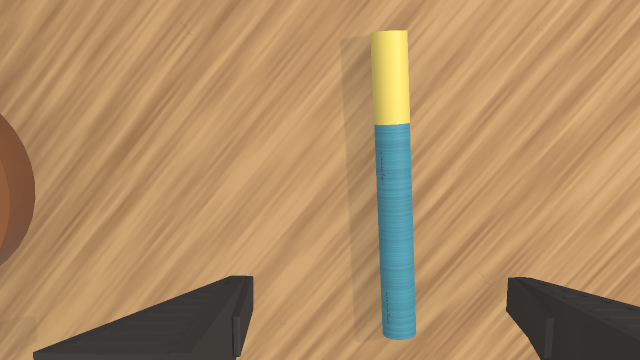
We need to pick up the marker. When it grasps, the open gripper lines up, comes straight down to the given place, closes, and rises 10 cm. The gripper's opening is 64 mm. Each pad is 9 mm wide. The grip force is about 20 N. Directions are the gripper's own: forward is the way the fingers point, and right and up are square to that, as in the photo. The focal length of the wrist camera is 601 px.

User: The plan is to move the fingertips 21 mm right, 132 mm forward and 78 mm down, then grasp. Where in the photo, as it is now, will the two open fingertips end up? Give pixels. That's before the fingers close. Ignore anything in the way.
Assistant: (325, 351) and (455, 352)

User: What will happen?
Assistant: The fingers miss it, and close on air.

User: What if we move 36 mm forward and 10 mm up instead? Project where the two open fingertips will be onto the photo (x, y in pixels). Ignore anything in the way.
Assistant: (265, 220) and (472, 222)

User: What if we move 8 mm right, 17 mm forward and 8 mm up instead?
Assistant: (288, 245) and (518, 246)
